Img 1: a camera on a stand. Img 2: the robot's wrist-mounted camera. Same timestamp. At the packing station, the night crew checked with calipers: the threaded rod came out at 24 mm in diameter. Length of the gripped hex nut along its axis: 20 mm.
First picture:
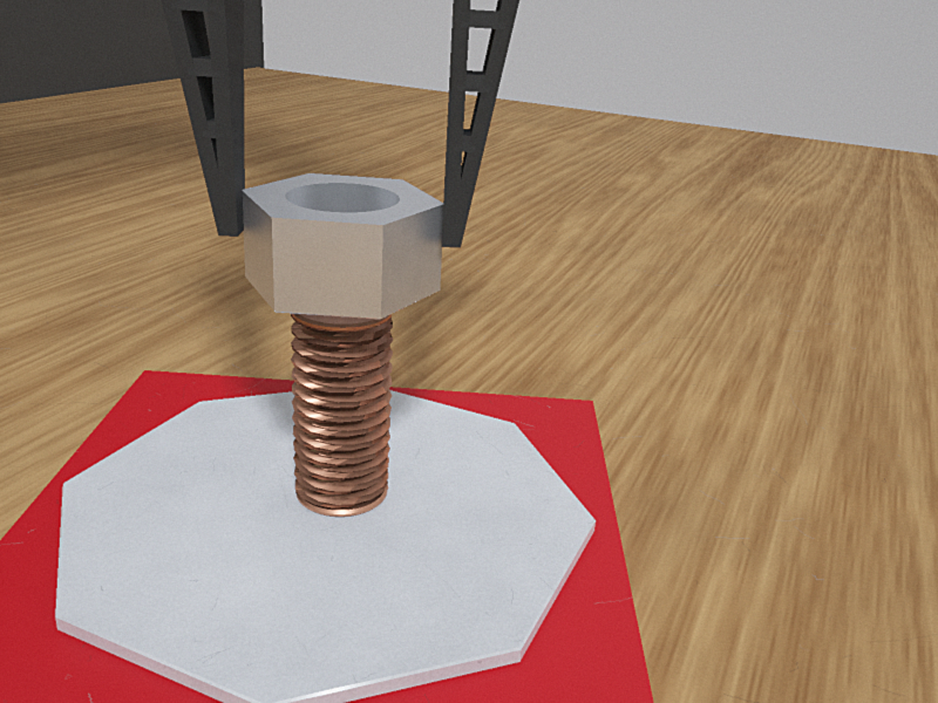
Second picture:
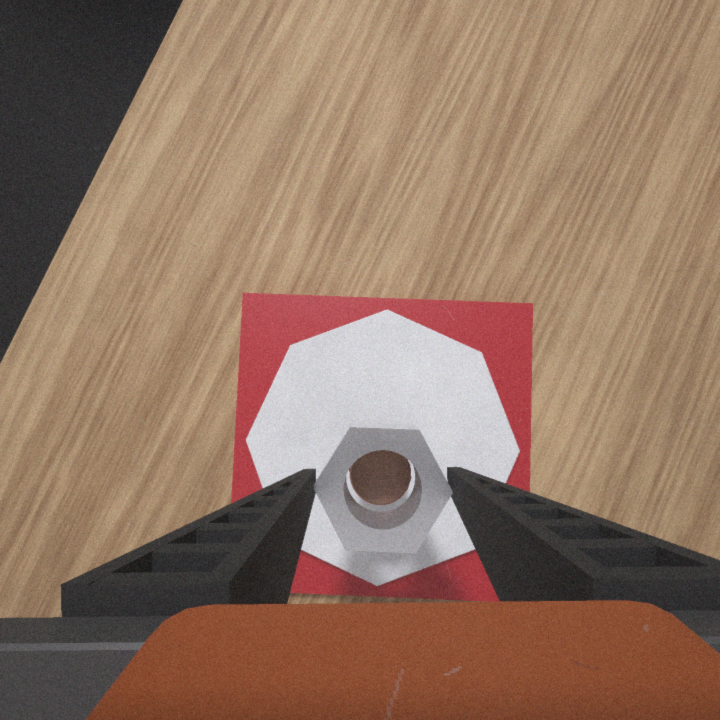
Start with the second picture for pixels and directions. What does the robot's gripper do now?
It's lined up and straight, so slide it straight on.
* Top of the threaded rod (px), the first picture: (342, 305)
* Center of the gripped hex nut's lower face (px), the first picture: (342, 284)
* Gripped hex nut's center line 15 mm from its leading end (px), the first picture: (342, 220)
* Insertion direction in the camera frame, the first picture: [-0.06, 0.91, 0.41]
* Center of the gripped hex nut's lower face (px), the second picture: (380, 476)
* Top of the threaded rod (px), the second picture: (380, 474)
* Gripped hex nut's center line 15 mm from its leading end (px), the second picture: (382, 485)
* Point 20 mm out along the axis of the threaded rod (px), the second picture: (382, 485)
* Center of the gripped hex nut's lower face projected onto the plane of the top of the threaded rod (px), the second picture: (380, 474)
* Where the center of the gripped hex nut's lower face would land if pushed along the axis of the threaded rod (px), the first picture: (342, 305)
